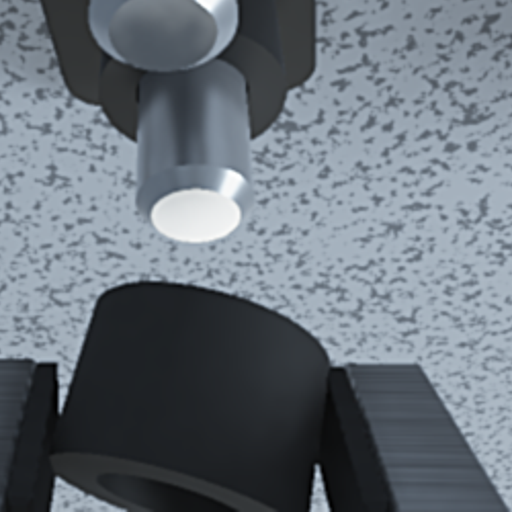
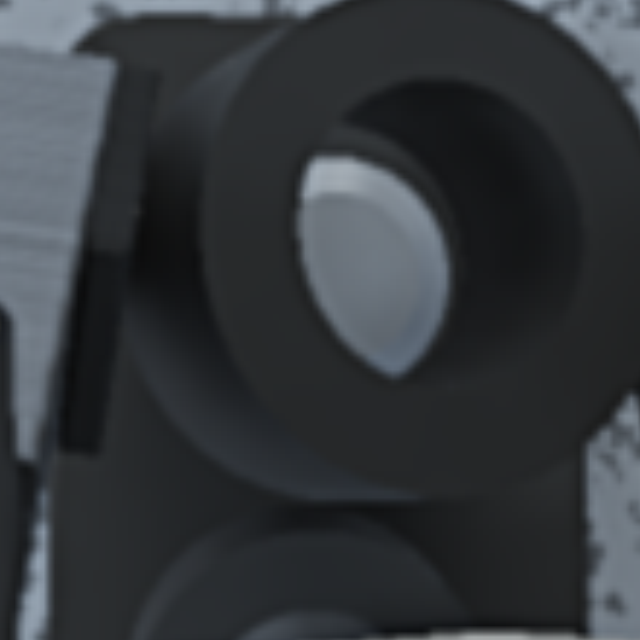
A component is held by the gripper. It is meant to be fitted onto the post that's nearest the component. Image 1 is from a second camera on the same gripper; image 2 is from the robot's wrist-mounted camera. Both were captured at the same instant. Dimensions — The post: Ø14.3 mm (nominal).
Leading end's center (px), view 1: (210, 335)
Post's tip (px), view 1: (195, 216)
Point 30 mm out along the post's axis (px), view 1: (202, 491)
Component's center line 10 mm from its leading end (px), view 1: (188, 433)
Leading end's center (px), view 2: (335, 261)
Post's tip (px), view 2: (335, 277)
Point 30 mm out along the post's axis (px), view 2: (383, 290)
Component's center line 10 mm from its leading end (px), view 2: (400, 243)
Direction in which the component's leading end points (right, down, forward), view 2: [-0.34, 0.30, 0.89]
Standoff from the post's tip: 14 mm
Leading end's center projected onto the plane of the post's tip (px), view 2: (317, 258)
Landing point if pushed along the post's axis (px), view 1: (206, 221)
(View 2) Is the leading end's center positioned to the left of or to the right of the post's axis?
Left
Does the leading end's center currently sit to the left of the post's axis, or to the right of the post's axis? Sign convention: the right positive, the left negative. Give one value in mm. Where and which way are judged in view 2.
-1
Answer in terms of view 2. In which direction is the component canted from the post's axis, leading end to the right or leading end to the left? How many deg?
Left, 15°
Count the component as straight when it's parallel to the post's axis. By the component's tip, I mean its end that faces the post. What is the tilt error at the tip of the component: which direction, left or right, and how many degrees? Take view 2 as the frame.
Left, 15°
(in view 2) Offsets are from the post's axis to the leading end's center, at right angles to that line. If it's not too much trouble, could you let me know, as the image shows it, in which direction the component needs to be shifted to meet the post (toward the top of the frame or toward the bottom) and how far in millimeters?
Toward the bottom of the frame, 1 mm
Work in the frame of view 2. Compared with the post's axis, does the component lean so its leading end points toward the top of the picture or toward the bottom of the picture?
Down
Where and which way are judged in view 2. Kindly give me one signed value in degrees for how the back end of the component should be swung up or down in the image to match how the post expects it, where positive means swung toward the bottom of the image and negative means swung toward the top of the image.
+6°
